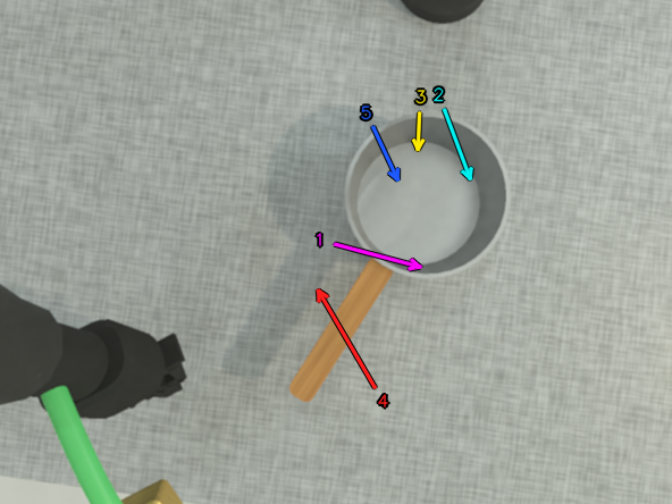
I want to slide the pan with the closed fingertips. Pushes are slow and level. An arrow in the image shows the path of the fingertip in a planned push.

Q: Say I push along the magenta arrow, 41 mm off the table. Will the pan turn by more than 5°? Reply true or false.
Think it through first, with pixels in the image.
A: The push goes from [335, 244] to [419, 266].
In the image, it goes mostly right.
The center of mass is at [415, 209]. Projected to the push's height, it's at [418, 206].
The push's line passes below the center of mass.
Pushing right, below the center of mass, turns it counterclockwise.
Answer: true
